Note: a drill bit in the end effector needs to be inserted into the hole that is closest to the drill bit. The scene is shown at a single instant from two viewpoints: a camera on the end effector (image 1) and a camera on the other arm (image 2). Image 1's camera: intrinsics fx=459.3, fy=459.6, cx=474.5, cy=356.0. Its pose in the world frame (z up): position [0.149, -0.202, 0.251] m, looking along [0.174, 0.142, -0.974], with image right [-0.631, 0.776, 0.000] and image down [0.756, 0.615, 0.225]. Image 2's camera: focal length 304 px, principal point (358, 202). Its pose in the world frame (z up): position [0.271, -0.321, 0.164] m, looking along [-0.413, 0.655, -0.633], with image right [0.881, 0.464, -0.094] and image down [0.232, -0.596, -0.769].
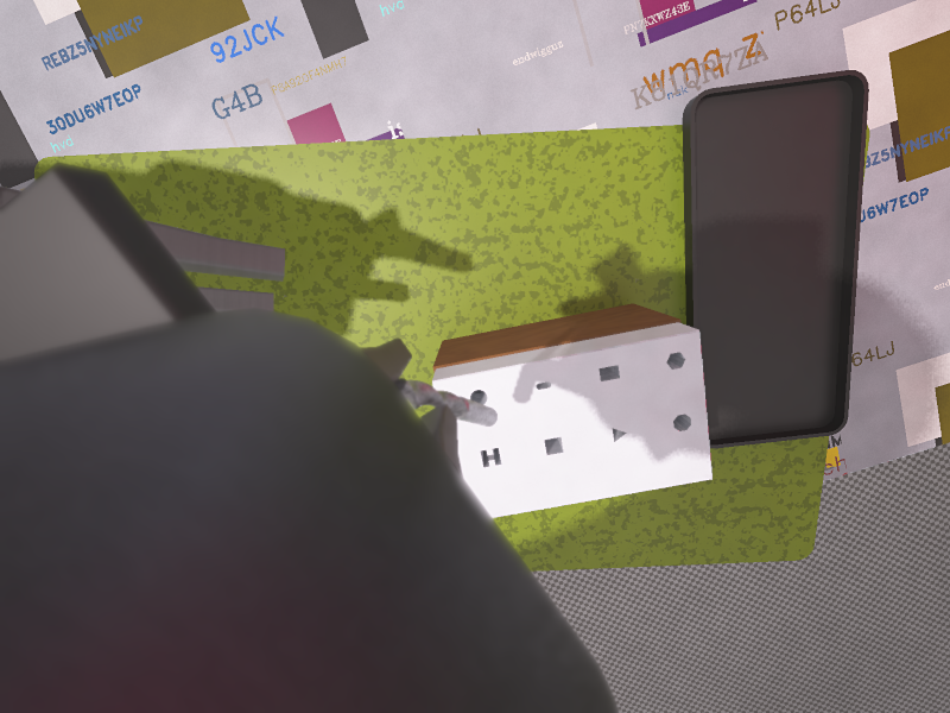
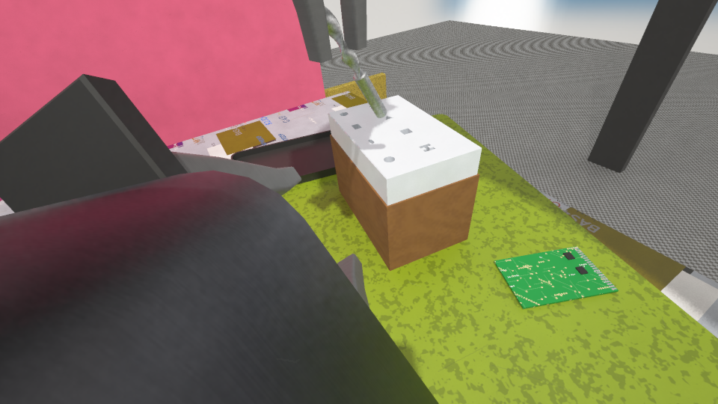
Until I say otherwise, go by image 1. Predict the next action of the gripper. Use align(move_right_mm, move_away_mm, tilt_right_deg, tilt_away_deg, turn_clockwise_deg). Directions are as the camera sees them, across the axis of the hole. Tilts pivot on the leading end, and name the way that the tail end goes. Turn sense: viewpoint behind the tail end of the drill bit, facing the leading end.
align(-3.8, 2.4, 17, 27, 0)
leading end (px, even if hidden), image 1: (489, 417)
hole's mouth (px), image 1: (478, 398)
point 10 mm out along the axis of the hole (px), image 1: (478, 405)
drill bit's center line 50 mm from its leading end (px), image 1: (437, 401)
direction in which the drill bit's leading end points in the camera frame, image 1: [0.32, 0.21, 0.92]
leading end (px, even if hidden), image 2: (382, 113)
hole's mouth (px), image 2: (389, 159)
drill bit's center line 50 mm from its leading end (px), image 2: (344, 50)
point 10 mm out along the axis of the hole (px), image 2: (388, 146)
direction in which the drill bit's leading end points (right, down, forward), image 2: [0.42, 0.38, 0.82]
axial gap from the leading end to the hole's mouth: 31 mm
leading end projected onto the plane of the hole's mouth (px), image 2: (384, 157)
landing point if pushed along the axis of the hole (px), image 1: (486, 392)

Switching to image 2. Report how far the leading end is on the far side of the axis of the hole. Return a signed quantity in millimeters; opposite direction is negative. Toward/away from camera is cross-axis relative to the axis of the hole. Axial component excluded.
3

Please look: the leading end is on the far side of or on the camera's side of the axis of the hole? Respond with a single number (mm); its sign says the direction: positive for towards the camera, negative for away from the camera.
-3

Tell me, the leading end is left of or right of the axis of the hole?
left

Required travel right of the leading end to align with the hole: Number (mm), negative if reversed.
3
